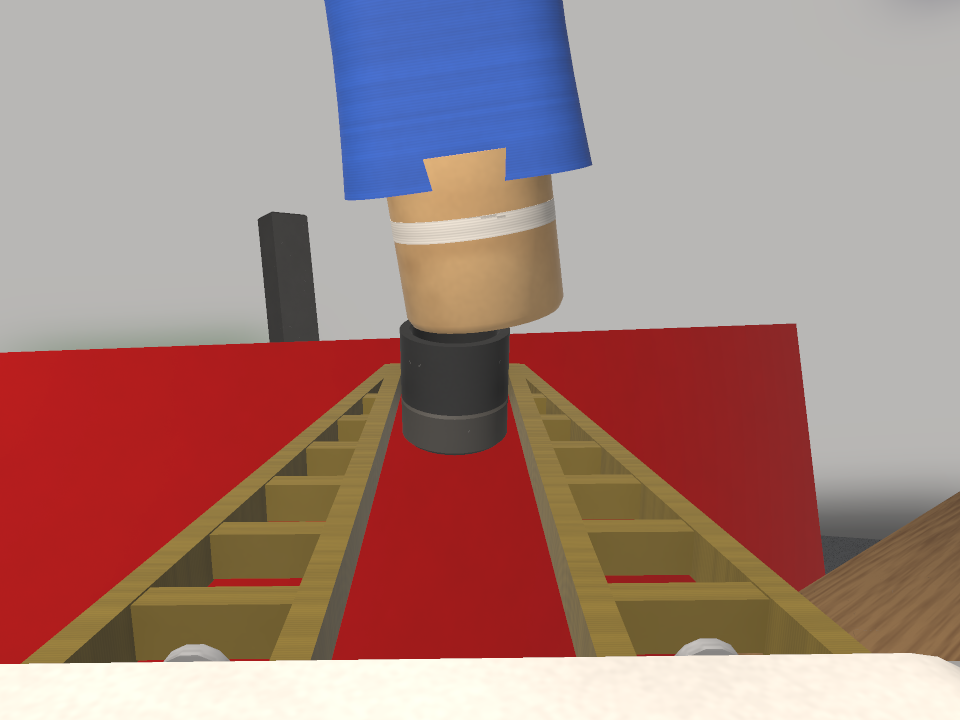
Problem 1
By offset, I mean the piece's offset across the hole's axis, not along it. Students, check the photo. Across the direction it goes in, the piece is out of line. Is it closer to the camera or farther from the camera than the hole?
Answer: Closer
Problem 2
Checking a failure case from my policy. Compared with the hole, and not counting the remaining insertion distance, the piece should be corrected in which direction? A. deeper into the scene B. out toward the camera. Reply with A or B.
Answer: A
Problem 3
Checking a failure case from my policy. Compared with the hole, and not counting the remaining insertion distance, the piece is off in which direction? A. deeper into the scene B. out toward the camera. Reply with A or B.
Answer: B
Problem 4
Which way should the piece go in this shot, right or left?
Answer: It should go left.
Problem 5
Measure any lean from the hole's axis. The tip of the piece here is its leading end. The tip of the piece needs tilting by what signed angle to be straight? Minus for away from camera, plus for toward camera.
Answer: -4°
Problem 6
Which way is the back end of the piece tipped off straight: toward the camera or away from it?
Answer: The back end is tipped away from the camera.
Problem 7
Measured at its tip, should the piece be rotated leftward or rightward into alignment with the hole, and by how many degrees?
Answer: Leftward, 8°
